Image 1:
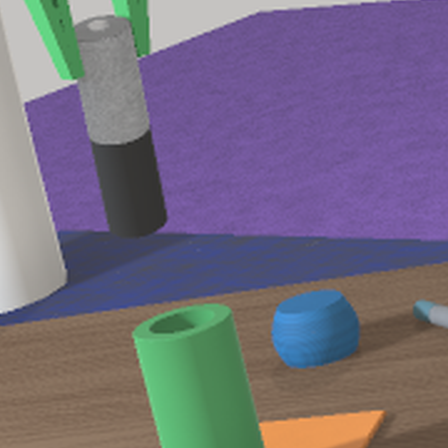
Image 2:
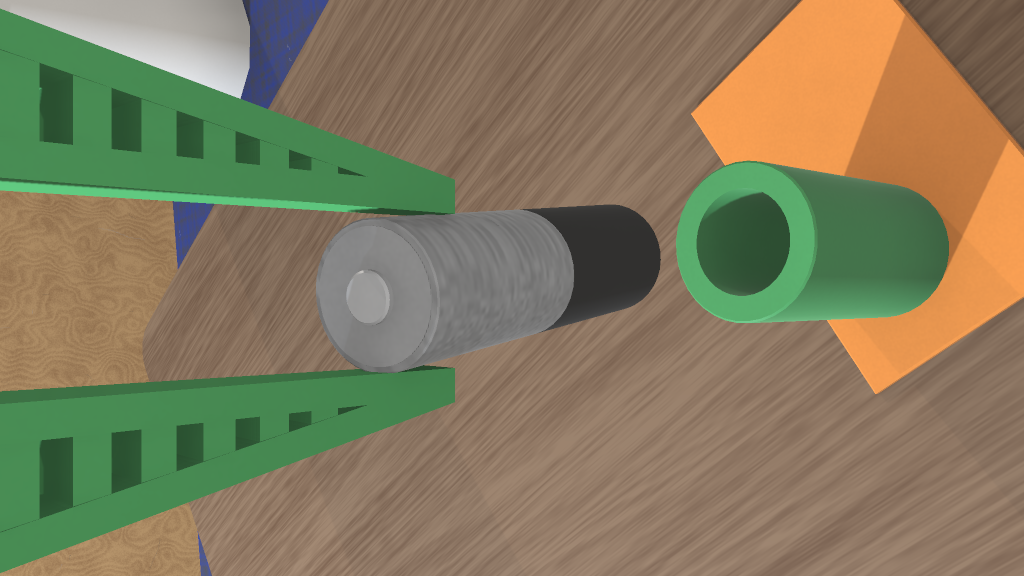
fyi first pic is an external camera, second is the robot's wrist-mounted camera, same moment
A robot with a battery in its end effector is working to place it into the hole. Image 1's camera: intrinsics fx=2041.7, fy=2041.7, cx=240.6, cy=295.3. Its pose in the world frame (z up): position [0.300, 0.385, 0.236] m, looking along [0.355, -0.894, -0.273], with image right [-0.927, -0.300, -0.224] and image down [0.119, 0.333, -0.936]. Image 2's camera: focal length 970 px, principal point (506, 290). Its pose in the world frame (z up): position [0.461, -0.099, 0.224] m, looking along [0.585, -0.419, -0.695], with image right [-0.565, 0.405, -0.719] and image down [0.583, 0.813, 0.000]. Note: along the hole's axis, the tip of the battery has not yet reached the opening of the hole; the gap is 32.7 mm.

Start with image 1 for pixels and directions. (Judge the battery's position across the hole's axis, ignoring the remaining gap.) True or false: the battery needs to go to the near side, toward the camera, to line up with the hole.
True
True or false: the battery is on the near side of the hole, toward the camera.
False
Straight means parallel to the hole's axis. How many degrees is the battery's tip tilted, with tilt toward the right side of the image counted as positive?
-2°
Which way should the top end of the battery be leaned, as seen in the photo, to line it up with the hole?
Left
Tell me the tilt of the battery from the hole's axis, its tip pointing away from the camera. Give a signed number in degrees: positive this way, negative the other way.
+16
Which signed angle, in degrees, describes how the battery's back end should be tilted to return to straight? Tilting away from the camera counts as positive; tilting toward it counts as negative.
+16°
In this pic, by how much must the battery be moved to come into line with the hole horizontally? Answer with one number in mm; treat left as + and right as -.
-5.7 mm
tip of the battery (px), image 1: (138, 223)
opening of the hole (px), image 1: (181, 321)
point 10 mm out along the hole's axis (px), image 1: (174, 291)
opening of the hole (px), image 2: (741, 242)
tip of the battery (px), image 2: (611, 257)
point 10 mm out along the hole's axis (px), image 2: (711, 240)
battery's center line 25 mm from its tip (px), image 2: (541, 269)
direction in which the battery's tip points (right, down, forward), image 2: [0.52, -0.10, 0.85]
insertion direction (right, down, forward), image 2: [0.72, 0.00, 0.69]
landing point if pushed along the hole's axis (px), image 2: (719, 261)
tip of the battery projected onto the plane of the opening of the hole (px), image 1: (163, 323)
